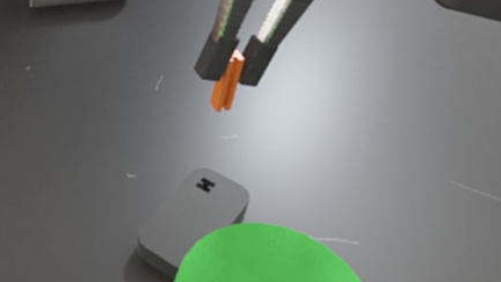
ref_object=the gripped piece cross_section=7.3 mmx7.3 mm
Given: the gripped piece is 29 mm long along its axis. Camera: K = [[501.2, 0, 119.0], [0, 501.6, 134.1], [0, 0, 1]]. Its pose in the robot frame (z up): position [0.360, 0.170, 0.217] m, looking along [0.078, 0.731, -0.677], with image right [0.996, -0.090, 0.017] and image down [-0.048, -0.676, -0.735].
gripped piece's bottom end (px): (220, 106)
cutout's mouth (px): (205, 184)
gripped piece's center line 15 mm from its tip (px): (226, 81)
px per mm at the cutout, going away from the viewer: 1.3
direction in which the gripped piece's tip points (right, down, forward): [-0.05, 0.71, 0.71]
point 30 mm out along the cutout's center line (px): (213, 145)
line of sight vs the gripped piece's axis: 50°
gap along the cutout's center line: 55.6 mm
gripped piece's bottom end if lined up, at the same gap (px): (221, 106)
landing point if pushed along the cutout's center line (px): (204, 184)

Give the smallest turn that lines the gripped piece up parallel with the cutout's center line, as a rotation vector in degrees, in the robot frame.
[-2, -2, 0]

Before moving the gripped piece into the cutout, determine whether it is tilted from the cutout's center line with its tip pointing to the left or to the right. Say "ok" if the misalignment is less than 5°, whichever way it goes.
ok

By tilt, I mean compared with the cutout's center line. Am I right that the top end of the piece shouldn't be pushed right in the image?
Yes

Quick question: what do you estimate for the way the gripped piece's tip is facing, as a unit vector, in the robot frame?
[-0.03, 0.04, -1.00]

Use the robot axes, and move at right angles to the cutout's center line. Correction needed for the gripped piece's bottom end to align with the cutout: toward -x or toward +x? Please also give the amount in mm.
0.6 mm +x

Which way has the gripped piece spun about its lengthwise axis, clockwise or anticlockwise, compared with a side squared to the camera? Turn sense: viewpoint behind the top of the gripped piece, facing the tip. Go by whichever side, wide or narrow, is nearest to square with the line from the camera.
anticlockwise

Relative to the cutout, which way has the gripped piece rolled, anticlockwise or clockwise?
clockwise
